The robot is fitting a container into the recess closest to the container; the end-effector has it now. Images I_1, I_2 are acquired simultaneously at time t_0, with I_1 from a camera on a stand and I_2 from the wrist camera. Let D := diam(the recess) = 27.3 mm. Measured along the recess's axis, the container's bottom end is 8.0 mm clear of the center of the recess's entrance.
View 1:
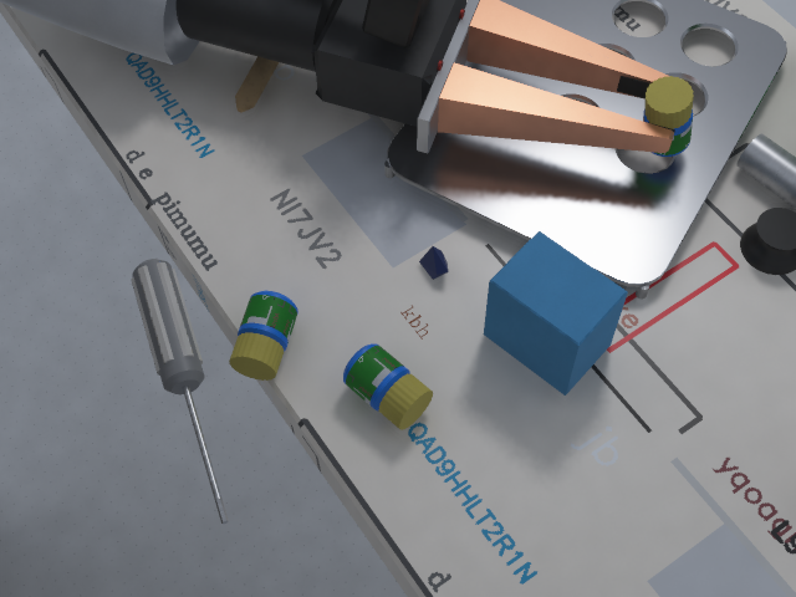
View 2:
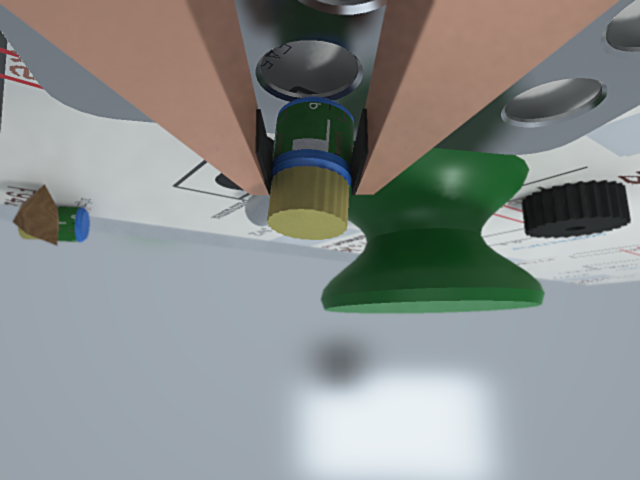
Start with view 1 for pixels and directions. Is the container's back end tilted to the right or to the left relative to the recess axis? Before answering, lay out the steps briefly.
Leading end at (666, 140)
30 mm back along its center line: (668, 101)
If it were straight, that would be at (679, 98)
The difference has a component of 9.5 px to the left
At about 2.22 px/mm, that's 9.5 / 2.22 = 4.3 mm
Its back end leans asin(4.3 / 30) = 8° that way, so its leading end points to the right
Answer: Left

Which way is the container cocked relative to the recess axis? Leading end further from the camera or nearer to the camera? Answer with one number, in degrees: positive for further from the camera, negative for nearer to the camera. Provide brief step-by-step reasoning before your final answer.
Leading end at (666, 140)
30 mm back along its center line: (668, 101)
If it were straight, that would be at (679, 98)
The difference has a component of 4.0 px nearer to the camera
At about 1.67 px/mm, that's 4.0 / 1.67 = 2.4 mm
Its back end leans asin(2.4 / 30) = 5° that way, so its leading end points further from the camera
Answer: 5

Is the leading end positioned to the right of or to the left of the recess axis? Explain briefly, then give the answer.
Leading end at (666, 140), recess at (645, 148)
Gap along the axis ≈ 8.0 mm
Pushed straight in, it lands at (663, 150)
Its miss has a component of 17.5 px to the right
Scale that way ≈ 2.08 px/mm
Offset = 17.5 / 2.08 = 8.4 mm
Answer: Right
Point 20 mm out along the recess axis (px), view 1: (653, 122)
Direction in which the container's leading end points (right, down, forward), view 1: [0.17, 0.46, 0.87]
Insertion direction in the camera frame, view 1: [0.01, 0.49, 0.87]
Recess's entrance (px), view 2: (309, 76)
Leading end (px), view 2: (316, 117)
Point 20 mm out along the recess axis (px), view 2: (310, 142)
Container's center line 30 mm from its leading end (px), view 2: (308, 210)
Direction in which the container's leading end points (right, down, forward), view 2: [0.07, -0.94, 0.34]
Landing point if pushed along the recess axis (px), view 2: (315, 92)
